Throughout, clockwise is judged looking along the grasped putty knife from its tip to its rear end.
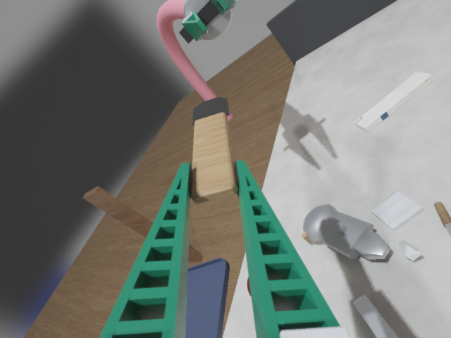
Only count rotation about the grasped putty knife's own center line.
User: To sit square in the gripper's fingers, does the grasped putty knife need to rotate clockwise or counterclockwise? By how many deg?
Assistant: counterclockwise, 16.5°
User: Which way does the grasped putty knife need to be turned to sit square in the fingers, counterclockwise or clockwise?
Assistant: counterclockwise
